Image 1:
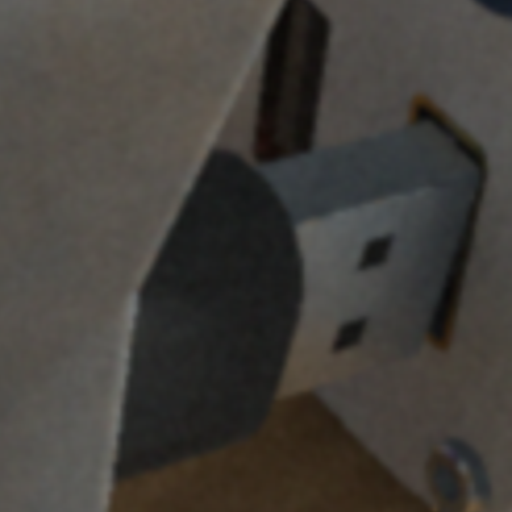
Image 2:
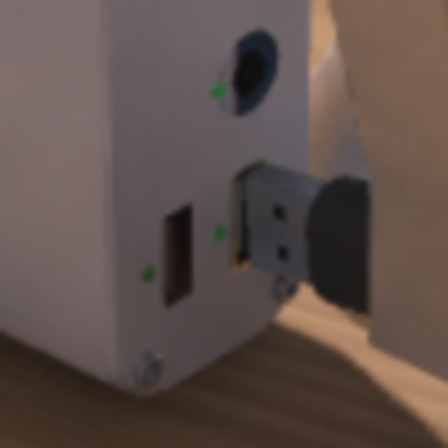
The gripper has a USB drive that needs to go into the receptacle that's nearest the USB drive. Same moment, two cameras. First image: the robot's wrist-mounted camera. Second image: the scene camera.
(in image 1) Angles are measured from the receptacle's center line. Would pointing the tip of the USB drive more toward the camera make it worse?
No

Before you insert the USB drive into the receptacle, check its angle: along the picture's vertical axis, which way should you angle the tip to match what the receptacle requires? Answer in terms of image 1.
Up

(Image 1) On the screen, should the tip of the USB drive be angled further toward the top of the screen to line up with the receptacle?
Yes

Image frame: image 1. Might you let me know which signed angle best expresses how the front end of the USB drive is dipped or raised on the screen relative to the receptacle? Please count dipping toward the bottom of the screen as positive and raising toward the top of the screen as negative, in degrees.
+5°
